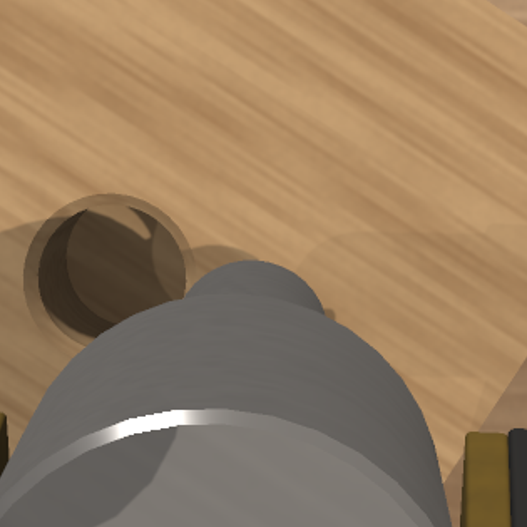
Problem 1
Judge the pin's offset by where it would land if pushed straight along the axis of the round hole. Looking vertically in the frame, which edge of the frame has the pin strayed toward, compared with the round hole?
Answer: The bottom edge
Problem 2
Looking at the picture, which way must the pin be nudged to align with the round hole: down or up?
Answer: Up
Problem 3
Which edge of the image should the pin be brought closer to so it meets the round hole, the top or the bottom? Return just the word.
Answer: top
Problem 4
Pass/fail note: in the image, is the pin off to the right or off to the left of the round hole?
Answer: Off to the right
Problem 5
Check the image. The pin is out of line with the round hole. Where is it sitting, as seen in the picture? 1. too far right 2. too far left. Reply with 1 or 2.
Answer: 1
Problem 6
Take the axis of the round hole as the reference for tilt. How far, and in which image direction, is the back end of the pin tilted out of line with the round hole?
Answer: 3° to the right
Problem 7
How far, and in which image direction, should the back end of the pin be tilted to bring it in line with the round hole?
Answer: 3° to the left
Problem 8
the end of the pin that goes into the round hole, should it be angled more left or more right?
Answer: right
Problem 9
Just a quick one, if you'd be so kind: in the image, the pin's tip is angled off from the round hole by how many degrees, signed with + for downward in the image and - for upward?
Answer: -4°
